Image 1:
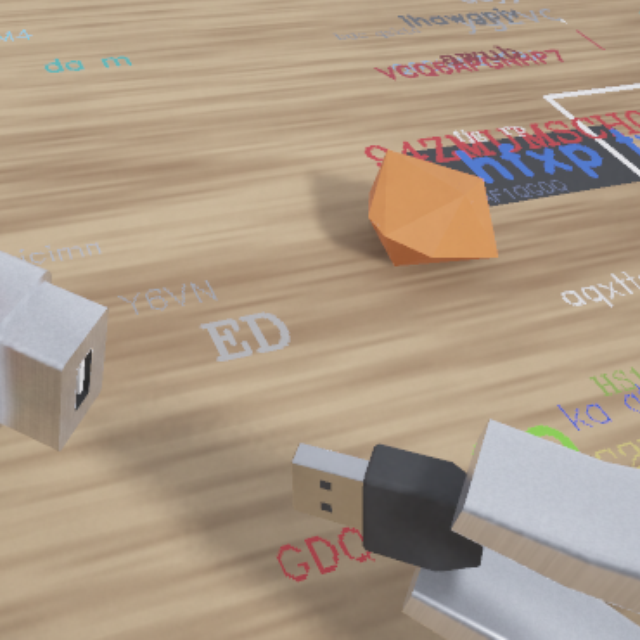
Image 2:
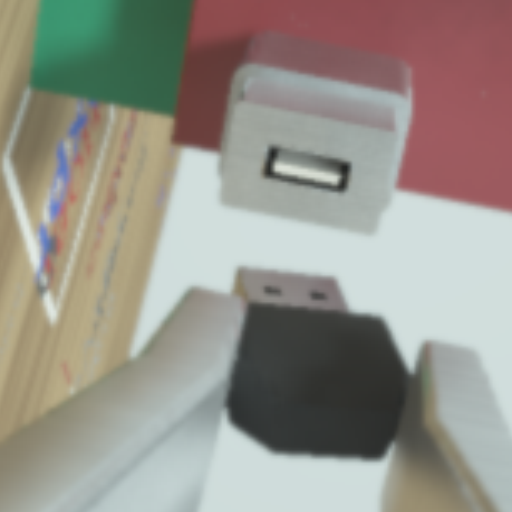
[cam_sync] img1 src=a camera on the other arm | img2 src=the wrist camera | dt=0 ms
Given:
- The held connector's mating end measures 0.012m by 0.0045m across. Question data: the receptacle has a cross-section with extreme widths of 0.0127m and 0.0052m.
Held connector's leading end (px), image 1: [296, 476]
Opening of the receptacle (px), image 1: [83, 380]
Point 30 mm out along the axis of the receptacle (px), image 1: [237, 450]
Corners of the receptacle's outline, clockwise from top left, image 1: [92, 347], [88, 392], [75, 412], [77, 367]
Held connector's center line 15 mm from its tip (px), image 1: [387, 501]
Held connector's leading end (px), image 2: [283, 287]
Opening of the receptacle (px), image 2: [307, 169]
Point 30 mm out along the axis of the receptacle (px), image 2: [289, 251]
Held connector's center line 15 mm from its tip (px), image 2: [305, 353]
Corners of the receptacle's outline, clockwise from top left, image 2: [268, 144], [352, 161], [346, 194], [261, 177]
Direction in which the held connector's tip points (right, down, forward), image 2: [-0.23, -0.35, 0.91]
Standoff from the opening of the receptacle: 40.4 mm
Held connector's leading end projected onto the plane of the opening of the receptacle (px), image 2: [308, 169]
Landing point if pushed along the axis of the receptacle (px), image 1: [83, 380]
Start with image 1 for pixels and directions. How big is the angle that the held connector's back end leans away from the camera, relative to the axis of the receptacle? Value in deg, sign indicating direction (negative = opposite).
-12
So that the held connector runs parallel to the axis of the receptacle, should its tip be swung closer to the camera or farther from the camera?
Closer
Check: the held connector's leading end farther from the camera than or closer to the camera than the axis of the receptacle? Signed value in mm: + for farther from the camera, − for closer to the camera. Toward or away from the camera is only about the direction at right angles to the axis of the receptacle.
-0.1
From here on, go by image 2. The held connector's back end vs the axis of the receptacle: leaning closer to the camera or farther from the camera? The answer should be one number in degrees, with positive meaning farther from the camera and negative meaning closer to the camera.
0
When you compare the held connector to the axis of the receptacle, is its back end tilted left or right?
Right
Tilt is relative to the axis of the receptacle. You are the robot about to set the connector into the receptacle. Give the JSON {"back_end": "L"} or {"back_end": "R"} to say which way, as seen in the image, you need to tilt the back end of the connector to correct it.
{"back_end": "L"}
